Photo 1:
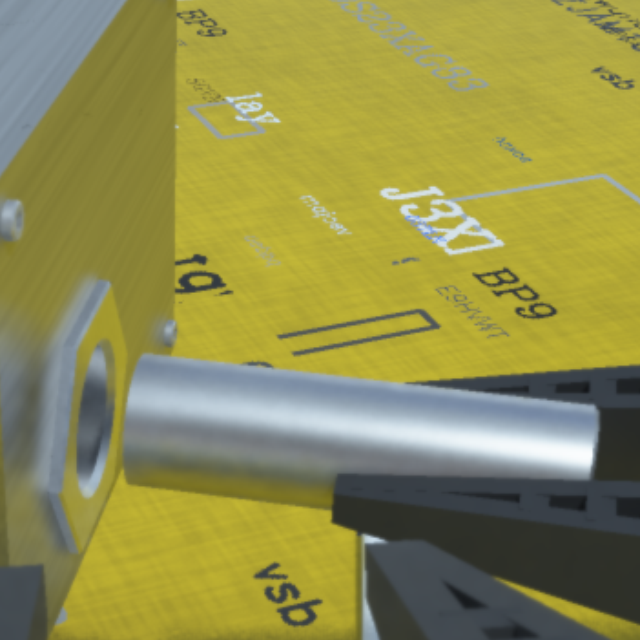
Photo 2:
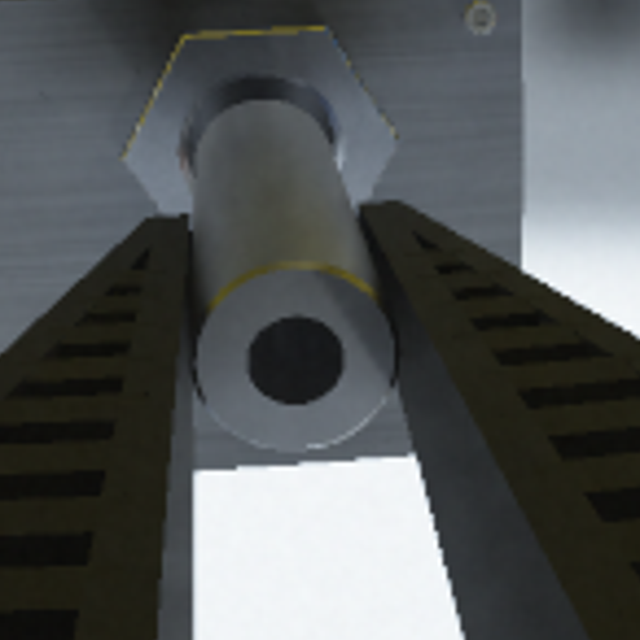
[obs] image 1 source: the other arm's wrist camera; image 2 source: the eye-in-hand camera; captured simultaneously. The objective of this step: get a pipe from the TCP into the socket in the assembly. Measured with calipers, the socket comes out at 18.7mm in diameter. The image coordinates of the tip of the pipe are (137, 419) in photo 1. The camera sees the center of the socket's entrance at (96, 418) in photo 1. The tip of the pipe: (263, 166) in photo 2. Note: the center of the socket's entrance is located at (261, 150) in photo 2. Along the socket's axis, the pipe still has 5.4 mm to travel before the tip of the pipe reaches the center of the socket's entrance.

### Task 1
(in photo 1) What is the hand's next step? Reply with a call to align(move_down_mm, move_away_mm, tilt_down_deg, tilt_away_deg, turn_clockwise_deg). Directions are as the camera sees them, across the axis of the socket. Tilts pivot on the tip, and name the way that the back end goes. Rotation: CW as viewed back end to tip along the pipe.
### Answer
align(0.5, 0.4, 0, 0, 0)
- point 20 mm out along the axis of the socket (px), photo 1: (251, 436)
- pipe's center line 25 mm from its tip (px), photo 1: (333, 443)
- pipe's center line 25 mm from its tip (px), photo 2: (274, 233)
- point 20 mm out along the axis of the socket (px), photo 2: (269, 198)
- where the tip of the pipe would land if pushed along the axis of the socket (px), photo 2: (262, 154)
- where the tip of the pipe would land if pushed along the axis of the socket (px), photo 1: (96, 414)
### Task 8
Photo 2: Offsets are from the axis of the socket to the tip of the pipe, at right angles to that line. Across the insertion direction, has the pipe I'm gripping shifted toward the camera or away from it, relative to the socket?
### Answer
It has shifted away from the camera.
